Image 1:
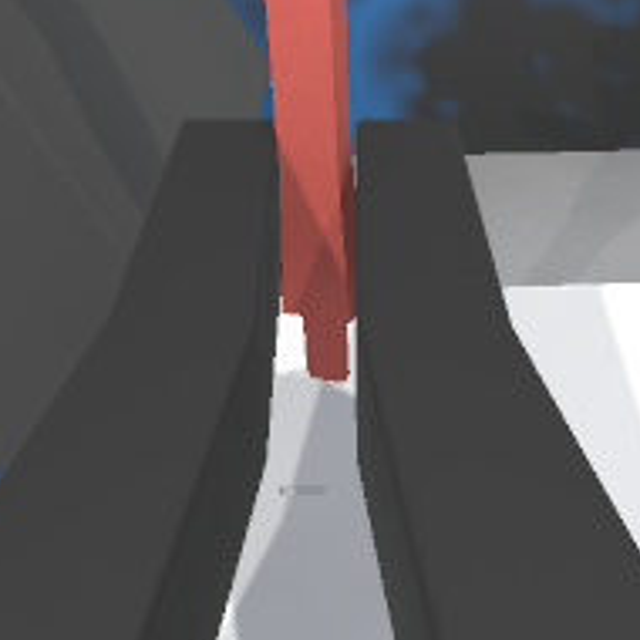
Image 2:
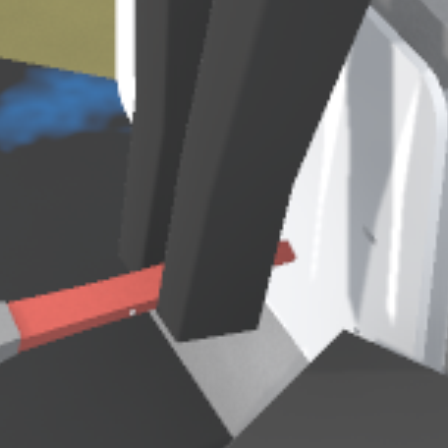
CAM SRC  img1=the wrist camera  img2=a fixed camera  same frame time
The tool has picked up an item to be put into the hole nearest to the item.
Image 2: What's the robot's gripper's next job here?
Twist the item 20.5 deg counterclockwise, as seen from its tail end. Move the item 0.9 mm down in the image and 2.5 mm closer to the camera. Then push it straight in.
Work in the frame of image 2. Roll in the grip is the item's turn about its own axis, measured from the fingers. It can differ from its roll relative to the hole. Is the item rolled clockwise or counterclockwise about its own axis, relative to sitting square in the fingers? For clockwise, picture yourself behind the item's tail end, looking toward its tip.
clockwise
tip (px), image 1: (328, 377)
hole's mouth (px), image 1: (302, 490)
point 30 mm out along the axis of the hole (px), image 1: (287, 165)
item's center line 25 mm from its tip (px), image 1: (310, 88)
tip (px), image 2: (291, 249)
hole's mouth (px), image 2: (369, 235)
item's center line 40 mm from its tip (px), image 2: (22, 324)
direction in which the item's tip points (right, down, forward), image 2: [0.90, -0.23, 0.38]
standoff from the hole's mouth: 10.8 mm
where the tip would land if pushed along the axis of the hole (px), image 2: (360, 231)
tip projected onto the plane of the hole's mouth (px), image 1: (332, 483)
